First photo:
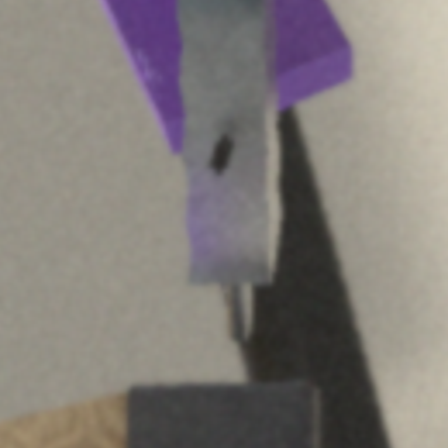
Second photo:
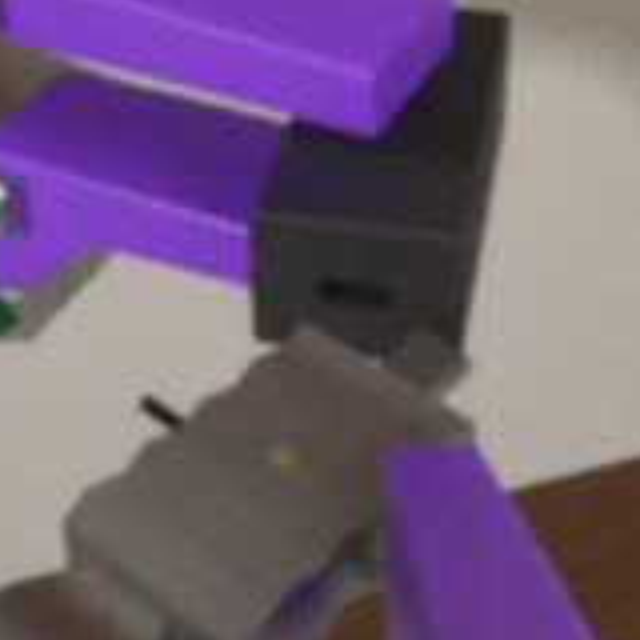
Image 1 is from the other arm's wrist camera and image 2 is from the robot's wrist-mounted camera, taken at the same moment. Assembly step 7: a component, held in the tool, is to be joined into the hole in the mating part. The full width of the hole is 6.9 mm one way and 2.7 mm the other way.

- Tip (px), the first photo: x=240, y=327
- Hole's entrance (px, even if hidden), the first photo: x=230, y=385
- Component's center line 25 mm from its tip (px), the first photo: x=231, y=54
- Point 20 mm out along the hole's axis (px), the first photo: x=231, y=146
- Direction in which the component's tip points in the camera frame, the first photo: [0.01, 0.97, 0.24]
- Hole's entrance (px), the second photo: x=354, y=294
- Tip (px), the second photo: x=444, y=350
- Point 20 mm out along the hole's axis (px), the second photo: x=303, y=468
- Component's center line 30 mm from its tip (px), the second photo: x=179, y=583
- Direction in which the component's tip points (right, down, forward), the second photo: [0.67, -0.34, 0.66]
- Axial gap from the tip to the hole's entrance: 5.2 mm
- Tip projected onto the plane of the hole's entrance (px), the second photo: x=452, y=309
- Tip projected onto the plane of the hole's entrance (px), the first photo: x=239, y=387

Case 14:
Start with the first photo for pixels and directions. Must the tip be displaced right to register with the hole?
No

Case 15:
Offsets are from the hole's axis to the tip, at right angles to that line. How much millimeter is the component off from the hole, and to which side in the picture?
0.8 mm to the right

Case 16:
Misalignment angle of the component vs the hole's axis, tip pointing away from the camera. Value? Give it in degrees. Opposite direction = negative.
29

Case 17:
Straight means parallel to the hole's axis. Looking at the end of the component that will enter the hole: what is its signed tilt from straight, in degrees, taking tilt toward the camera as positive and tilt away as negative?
-29°

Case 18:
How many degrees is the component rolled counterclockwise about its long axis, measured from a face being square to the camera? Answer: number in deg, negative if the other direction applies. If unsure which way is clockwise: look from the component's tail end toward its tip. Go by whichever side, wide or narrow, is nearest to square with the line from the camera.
-5

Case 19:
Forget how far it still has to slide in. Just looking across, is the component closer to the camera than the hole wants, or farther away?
farther away

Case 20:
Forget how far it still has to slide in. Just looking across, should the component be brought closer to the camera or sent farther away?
closer

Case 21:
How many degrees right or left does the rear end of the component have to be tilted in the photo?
2° right.

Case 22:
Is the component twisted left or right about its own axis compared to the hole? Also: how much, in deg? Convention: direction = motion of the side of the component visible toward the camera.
0°

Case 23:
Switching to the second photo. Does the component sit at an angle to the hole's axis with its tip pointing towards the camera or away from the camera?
Towards

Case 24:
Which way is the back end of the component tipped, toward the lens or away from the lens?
Away from the lens
